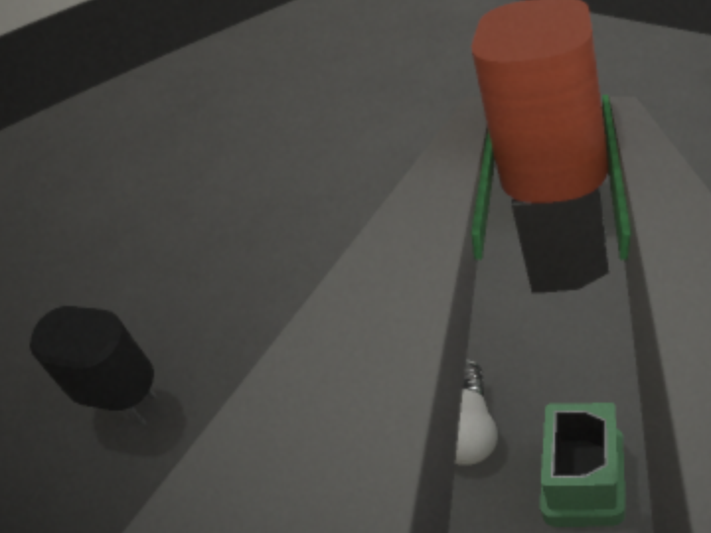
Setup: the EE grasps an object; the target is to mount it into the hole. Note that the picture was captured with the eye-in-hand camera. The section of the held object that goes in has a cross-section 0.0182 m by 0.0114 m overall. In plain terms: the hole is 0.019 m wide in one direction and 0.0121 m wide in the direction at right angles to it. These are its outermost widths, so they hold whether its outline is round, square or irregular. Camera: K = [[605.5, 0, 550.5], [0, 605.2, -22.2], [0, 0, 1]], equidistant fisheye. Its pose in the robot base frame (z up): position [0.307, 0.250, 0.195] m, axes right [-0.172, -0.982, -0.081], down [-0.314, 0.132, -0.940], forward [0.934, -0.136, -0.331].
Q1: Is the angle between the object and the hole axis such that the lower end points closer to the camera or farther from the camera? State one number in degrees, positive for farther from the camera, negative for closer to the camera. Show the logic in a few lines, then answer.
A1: Lower end at (569, 250)
30 mm back along its center line: (542, 85)
If it were straight, that would be at (555, 87)
The difference has a component of 4.3 px farther from the camera
At about 3.73 px/mm, that's 4.3 / 3.73 = 1.2 mm
Its top leans asin(1.2 / 30) = 2° that way, so its lower end points closer to the camera
Answer: -2
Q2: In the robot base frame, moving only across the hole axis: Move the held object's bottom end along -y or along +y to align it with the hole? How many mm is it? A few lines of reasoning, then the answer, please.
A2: Move right ≈ -1.9 mm, along [-0.12, -0.99, 0.00]
Move farther from the camera ≈ 4.2 mm, along [0.99, -0.12, 0.00]
y: -1.9 × -0.99 + 4.2 × -0.12 = 1.4 mm
Answer: 1.4 mm +y
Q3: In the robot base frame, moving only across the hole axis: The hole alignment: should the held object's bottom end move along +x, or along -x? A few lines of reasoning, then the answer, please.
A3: Move right ≈ -1.9 mm, along [-0.12, -0.99, 0.00]
Move farther from the camera ≈ 4.2 mm, along [0.99, -0.12, 0.00]
x: -1.9 × -0.12 + 4.2 × 0.99 = 4.4 mm
Answer: +x
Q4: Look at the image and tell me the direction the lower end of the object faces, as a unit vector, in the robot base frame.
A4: [-0.05, -0.05, -1.00]
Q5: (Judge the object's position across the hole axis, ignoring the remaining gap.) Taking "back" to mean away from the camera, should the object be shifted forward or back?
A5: back
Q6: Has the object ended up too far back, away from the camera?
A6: No
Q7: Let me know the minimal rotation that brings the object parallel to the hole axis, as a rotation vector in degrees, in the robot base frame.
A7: [3, -3, 0]
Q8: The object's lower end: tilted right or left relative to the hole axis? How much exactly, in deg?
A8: 3 degrees right
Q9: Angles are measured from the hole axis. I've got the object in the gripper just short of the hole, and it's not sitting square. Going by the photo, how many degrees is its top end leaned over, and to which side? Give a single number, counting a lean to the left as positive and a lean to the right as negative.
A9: 3°
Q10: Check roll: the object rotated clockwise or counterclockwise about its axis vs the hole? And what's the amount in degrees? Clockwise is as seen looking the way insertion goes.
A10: 2 degrees counterclockwise
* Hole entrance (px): (579, 443)
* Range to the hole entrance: 16.3 cm
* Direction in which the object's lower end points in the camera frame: [0.14, 0.95, 0.30]
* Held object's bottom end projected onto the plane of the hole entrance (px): (589, 456)
